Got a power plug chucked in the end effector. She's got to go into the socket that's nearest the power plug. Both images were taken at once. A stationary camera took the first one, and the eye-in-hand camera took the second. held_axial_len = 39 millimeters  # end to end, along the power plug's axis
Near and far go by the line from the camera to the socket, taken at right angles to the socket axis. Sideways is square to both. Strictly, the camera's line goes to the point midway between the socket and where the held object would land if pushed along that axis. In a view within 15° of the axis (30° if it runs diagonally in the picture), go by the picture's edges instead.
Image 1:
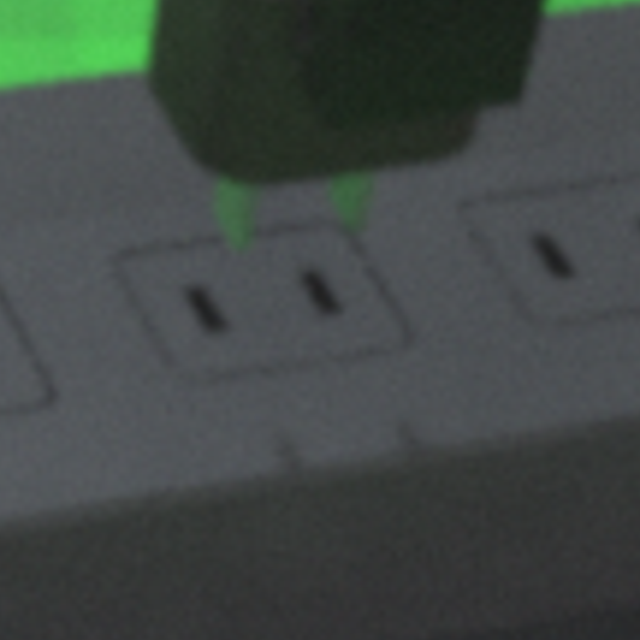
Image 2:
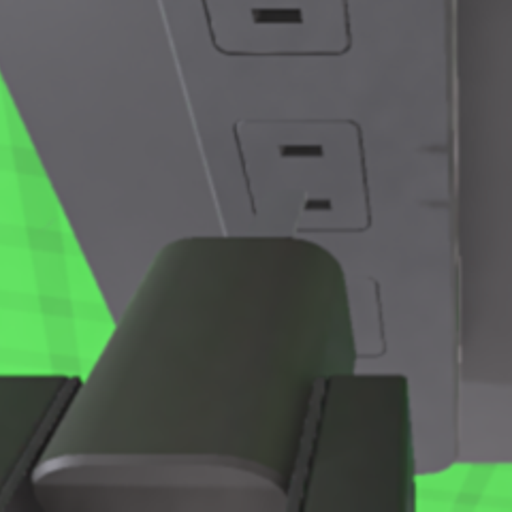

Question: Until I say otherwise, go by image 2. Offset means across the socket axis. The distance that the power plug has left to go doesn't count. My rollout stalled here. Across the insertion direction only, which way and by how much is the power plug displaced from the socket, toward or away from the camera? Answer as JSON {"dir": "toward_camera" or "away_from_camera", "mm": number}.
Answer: {"dir": "toward_camera", "mm": 1.4}
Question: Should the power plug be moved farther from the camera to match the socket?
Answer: Yes
